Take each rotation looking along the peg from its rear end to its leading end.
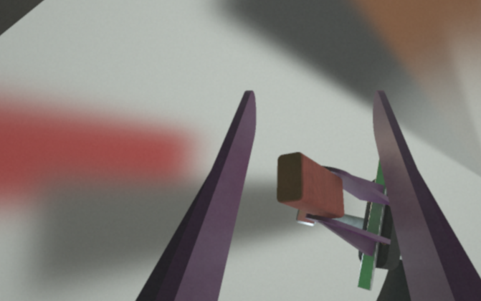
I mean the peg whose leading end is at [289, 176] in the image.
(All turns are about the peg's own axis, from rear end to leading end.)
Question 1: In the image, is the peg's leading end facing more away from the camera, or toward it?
Toward

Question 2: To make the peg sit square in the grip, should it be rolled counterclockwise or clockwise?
Counterclockwise

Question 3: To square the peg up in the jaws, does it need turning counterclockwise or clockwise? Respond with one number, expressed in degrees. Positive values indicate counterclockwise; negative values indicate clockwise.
16
